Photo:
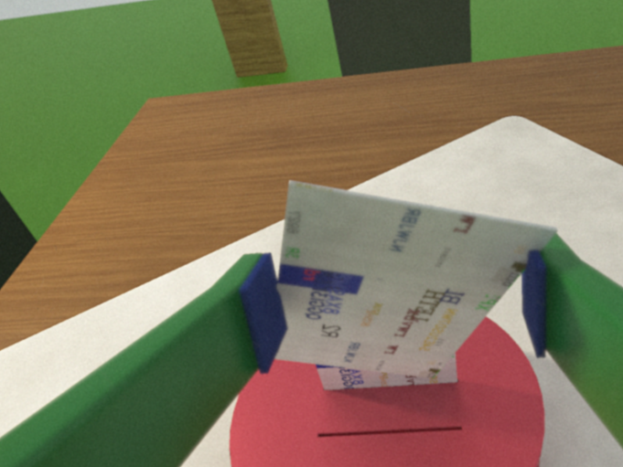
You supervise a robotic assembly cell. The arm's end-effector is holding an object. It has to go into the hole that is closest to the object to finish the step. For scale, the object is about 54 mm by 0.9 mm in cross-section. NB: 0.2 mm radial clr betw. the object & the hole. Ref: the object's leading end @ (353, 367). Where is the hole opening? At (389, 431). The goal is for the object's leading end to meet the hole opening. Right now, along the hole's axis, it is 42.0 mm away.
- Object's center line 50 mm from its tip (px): (387, 294)
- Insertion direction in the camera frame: [0.13, 0.73, 0.67]
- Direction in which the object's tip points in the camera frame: [-0.22, 0.52, 0.83]
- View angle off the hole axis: 31°
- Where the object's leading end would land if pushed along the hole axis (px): (372, 435)
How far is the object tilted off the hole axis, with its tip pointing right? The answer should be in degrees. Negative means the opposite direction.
-16
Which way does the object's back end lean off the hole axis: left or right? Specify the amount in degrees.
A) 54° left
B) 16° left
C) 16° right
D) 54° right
C
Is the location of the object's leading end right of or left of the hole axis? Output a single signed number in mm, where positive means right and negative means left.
-6.5
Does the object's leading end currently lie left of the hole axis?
Yes
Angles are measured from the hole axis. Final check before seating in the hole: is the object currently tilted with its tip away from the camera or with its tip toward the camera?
It is tilted with its tip 20° away from the camera.
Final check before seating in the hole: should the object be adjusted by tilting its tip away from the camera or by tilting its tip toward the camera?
It should be adjusted by tilting its tip 20° toward the camera.
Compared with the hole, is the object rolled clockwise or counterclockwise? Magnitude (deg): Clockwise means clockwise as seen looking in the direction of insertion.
0°
